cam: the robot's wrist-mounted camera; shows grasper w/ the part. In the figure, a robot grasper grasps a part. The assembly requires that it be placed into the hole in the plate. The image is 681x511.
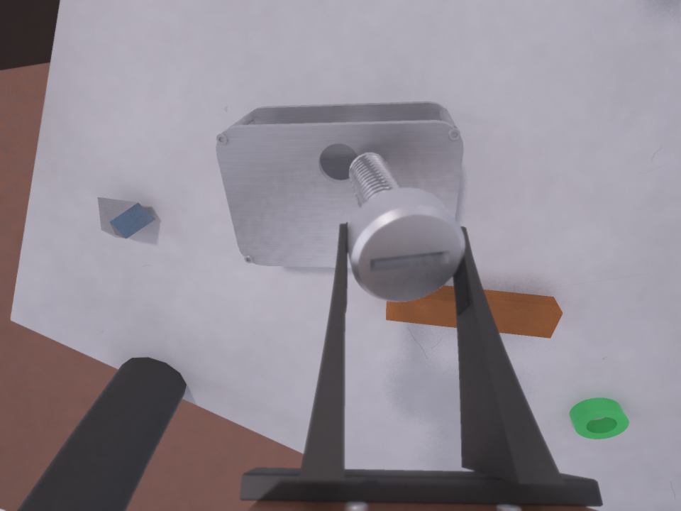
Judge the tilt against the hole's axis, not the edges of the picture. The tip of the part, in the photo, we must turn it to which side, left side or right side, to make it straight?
right
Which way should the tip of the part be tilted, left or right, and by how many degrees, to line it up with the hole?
Right, 13 degrees
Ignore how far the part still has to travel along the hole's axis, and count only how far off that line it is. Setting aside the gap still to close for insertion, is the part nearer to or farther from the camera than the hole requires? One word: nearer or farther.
nearer
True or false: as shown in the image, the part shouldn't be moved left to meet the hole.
False
